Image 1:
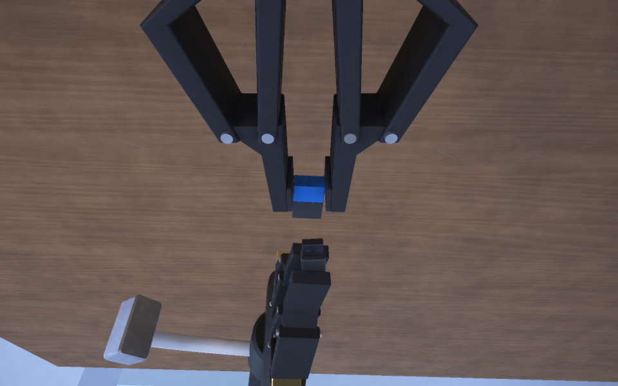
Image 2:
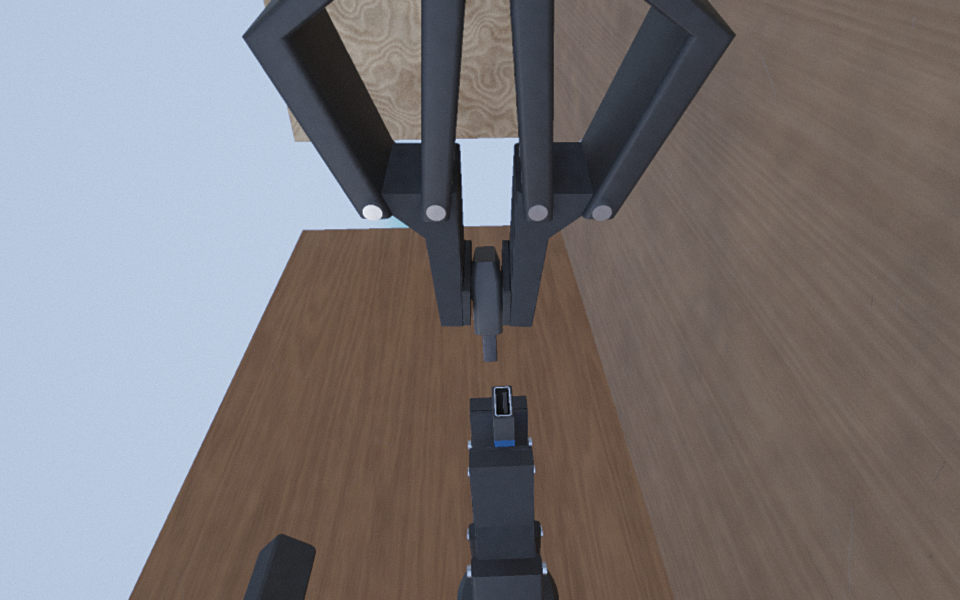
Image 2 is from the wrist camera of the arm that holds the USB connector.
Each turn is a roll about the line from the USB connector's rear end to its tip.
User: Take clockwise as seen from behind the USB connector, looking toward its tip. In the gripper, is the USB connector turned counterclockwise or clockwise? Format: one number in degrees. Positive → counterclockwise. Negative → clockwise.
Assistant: 0

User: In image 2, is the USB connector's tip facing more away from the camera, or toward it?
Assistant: away
